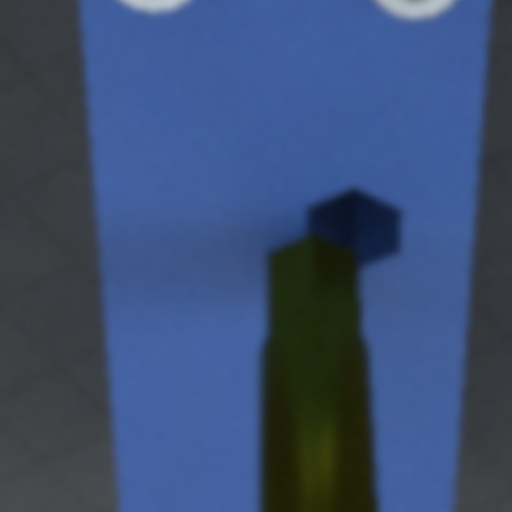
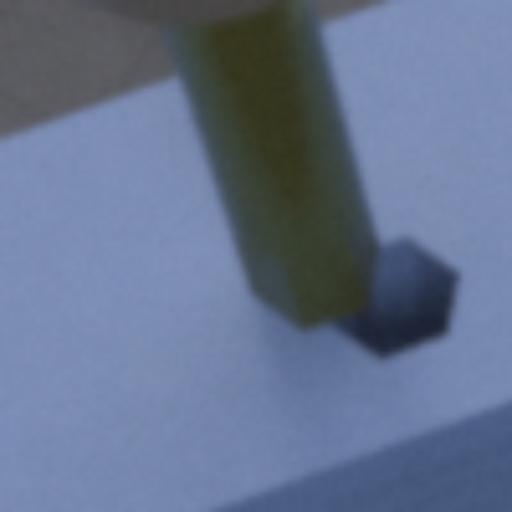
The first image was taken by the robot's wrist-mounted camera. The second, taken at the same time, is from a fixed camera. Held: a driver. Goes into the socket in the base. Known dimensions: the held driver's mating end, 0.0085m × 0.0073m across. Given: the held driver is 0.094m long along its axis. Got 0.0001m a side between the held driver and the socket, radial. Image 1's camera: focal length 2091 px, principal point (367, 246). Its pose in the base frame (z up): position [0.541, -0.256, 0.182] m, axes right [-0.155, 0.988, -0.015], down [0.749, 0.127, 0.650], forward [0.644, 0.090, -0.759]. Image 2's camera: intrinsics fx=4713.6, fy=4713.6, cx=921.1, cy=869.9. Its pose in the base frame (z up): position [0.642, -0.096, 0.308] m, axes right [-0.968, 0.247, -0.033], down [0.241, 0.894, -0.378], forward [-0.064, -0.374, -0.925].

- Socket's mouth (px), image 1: (353, 230)
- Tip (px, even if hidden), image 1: (312, 268)
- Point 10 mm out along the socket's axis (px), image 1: (350, 316)
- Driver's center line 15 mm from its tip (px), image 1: (316, 402)
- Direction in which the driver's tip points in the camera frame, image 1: [-0.04, -0.65, 0.76]
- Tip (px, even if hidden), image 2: (316, 274)
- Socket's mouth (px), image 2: (393, 297)
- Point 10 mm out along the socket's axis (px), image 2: (370, 214)
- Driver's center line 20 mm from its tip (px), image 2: (269, 116)
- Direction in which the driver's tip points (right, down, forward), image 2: [0.01, 0.33, 0.94]
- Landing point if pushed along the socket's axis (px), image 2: (317, 277)
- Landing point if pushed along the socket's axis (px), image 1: (312, 266)

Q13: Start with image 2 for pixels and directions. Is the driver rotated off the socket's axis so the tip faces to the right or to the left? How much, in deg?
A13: 0°

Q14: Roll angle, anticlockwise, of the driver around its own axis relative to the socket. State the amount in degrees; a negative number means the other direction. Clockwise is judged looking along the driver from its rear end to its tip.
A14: 0

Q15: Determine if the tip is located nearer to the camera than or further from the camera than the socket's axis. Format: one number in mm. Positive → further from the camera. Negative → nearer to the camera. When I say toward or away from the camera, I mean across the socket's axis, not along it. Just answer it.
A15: +2.8

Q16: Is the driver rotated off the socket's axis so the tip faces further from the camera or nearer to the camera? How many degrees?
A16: Further, 3°

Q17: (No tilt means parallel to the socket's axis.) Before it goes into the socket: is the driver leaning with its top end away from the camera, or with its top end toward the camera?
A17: toward

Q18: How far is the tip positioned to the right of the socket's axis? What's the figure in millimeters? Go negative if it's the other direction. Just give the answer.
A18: -4.1

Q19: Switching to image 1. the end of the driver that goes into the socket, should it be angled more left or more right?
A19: right

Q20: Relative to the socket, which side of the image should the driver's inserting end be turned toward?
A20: Right
